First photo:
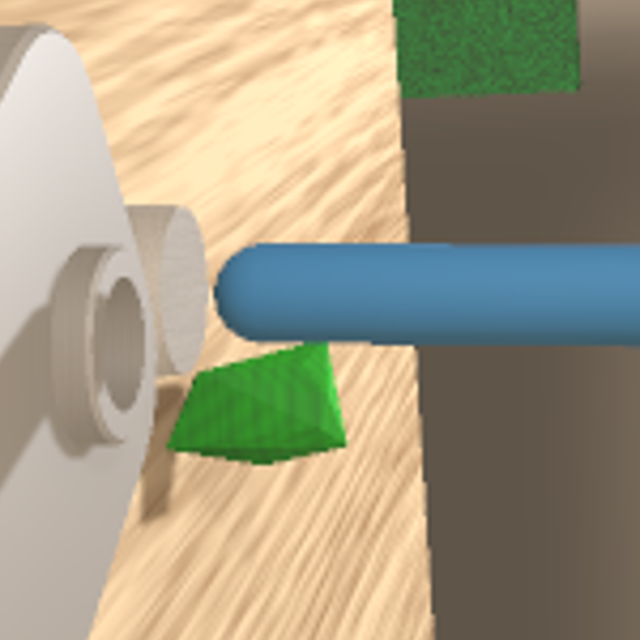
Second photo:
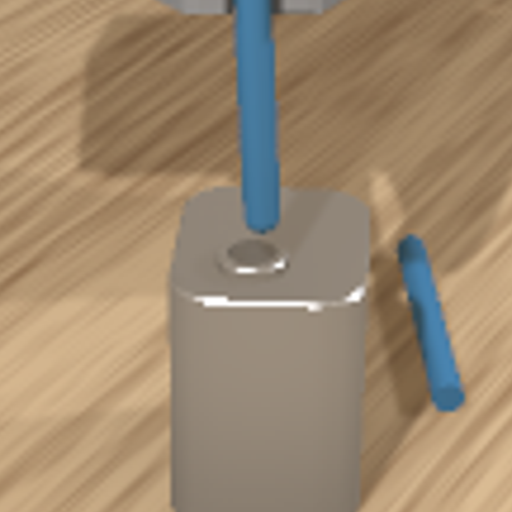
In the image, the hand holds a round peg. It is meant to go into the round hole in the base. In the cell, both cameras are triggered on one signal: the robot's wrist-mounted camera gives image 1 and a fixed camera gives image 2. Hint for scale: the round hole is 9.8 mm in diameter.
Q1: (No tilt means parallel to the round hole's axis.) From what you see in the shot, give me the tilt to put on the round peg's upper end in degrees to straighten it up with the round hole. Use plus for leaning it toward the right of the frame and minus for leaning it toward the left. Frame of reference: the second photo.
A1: 3°
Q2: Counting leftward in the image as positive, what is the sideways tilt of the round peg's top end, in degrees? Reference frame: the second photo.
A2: 3°
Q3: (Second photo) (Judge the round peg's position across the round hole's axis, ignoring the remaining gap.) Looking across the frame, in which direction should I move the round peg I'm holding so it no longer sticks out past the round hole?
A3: To the left.
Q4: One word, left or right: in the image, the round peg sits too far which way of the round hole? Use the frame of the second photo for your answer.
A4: right
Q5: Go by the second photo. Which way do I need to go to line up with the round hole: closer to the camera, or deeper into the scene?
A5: Deeper into the scene.
